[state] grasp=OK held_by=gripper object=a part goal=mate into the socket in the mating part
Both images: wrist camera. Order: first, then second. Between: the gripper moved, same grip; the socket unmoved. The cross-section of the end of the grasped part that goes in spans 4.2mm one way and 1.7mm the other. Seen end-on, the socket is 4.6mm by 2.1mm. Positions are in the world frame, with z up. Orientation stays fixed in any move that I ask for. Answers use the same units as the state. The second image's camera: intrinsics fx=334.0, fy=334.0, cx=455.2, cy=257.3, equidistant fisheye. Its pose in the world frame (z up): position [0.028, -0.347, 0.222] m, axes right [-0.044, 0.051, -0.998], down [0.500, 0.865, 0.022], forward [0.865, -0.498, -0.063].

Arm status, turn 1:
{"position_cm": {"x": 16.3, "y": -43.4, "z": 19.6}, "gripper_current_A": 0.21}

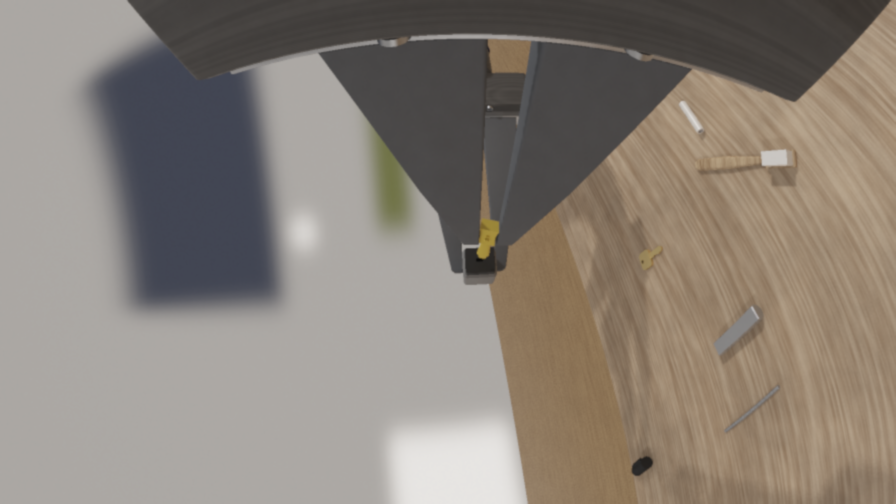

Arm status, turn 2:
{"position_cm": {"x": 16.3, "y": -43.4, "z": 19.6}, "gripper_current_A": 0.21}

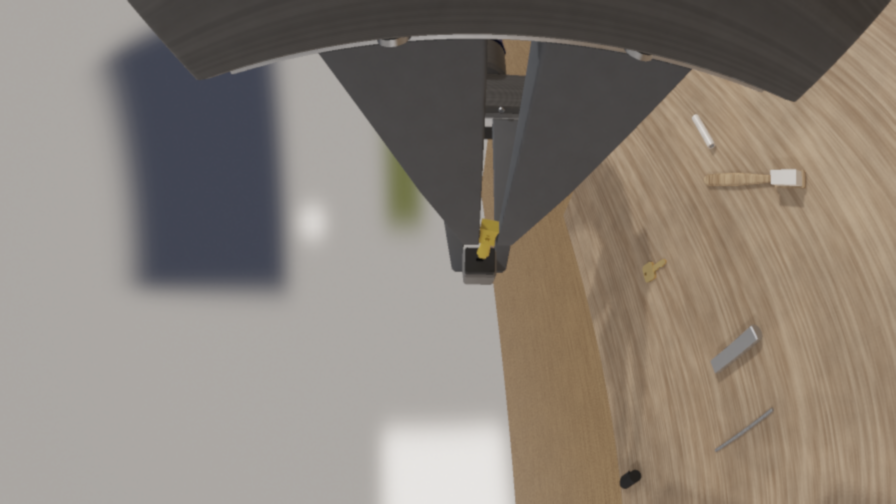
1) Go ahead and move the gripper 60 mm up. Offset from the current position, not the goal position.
{"x": 0.0, "y": 0.0, "z": 6.0}

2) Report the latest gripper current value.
0.21 A
